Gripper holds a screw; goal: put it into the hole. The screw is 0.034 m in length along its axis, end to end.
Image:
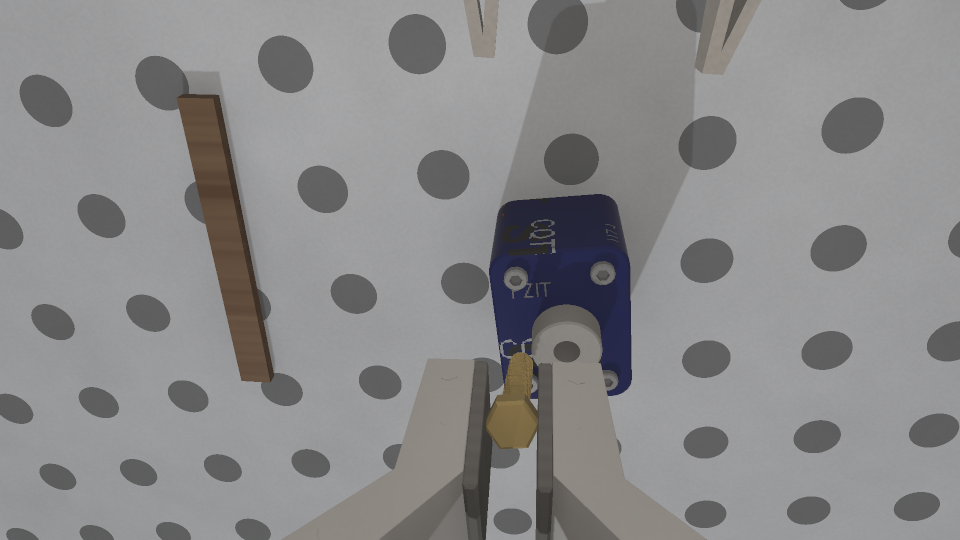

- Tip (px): [521, 363]
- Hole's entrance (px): [566, 351]
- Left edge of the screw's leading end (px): [509, 362]
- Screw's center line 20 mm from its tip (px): [516, 396]
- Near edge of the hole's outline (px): [567, 341]
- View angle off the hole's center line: 37°
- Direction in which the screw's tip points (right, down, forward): [0.10, -0.15, 0.98]
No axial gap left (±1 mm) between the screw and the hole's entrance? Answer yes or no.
Yes
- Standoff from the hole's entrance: 1.0 mm
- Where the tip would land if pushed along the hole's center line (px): [521, 360]
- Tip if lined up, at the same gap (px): [566, 354]
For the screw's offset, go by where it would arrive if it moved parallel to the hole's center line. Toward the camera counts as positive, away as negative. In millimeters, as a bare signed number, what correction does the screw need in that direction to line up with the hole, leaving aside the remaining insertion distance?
2.4
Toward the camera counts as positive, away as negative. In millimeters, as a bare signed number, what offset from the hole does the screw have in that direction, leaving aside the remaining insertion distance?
-2.4
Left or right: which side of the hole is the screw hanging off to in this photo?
left
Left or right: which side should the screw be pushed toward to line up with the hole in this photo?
right
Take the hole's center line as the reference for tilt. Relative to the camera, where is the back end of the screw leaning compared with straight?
Toward the camera
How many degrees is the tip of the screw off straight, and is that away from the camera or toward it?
21°, away from the camera
